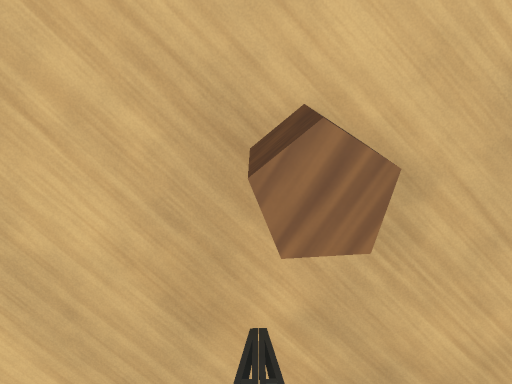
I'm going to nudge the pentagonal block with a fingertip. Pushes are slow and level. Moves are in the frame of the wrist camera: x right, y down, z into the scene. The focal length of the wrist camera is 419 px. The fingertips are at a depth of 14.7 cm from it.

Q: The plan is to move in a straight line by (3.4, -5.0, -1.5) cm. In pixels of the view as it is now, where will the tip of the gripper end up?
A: (368, 196)

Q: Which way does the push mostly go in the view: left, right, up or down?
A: up

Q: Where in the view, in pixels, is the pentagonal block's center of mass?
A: (314, 177)

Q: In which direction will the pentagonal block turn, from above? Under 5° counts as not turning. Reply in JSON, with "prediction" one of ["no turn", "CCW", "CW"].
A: {"prediction": "CCW"}

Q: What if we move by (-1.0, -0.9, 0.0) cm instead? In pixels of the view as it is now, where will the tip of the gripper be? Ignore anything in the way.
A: (230, 311)
